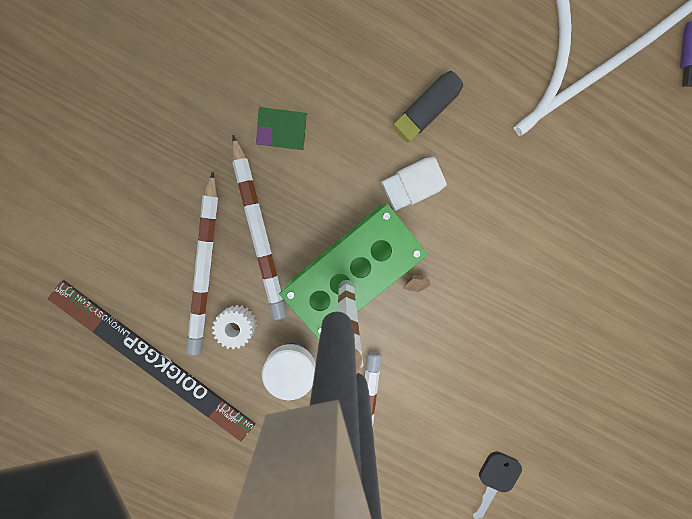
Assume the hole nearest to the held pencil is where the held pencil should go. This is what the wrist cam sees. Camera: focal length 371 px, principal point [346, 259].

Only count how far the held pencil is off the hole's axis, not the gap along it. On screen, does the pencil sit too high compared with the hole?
No
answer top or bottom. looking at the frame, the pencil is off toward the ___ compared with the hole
bottom
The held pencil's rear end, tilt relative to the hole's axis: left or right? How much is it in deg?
1 degree left
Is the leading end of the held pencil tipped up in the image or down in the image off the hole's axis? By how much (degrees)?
0 degrees
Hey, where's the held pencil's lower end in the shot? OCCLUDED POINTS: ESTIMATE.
[346, 287]
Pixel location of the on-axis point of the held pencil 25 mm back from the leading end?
[347, 297]
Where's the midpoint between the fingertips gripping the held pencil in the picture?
[345, 357]
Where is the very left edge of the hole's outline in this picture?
[329, 284]
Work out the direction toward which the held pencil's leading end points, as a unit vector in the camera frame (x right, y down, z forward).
[0.00, -0.14, 0.99]
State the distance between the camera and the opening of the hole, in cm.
23.4 cm
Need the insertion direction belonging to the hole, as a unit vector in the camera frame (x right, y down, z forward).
[-0.02, -0.13, 0.99]
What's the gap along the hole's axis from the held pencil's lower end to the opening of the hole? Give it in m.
Hard to tell from nearly end-on: roughly 0.0000 to 0.0060 m. A side view would help.
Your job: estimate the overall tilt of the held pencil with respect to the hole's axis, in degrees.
1
